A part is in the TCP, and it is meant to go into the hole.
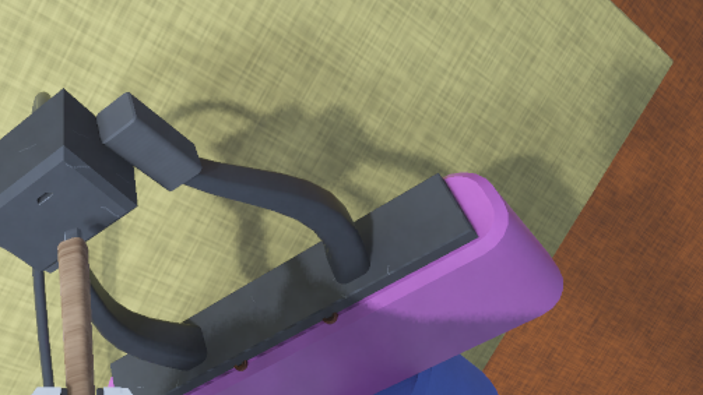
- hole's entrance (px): (43, 197)
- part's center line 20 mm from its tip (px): (75, 290)
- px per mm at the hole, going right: 4.4
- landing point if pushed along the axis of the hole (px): (71, 210)
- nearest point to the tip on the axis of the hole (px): (43, 218)
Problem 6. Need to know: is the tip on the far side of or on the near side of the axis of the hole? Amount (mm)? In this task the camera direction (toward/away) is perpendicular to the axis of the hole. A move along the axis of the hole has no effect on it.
far side, 4 mm
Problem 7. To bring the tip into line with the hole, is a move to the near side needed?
yes
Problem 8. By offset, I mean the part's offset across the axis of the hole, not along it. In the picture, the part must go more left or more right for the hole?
More left
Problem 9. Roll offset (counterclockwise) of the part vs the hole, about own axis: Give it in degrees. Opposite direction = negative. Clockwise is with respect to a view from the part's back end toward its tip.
-21
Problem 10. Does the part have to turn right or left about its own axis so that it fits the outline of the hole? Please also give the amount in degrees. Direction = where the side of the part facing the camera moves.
left, 21°
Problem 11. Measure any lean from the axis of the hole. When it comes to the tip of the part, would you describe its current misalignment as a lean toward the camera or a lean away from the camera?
Away
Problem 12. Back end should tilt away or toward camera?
away
